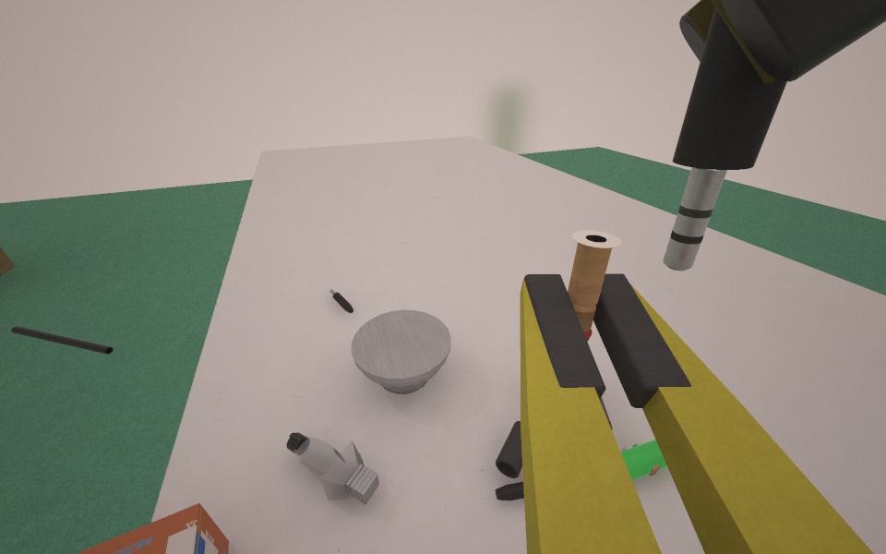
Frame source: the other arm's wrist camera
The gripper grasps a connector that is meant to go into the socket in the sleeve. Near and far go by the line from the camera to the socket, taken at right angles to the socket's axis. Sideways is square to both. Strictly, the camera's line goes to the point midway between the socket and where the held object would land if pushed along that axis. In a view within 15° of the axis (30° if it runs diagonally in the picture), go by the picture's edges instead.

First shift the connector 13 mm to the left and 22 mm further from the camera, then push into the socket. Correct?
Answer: Yes. It's already straight, so go ahead.
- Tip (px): (676, 266)
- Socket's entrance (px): (596, 238)
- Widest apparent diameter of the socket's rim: 21 px
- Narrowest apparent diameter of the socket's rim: 7 px
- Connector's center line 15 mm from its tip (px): (714, 154)
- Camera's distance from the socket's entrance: 8.0 cm
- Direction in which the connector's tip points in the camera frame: [0.04, 0.87, 0.48]
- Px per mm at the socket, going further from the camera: 1.7
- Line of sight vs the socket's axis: 70°
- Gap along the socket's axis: 6 mm
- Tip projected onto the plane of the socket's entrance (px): (662, 303)
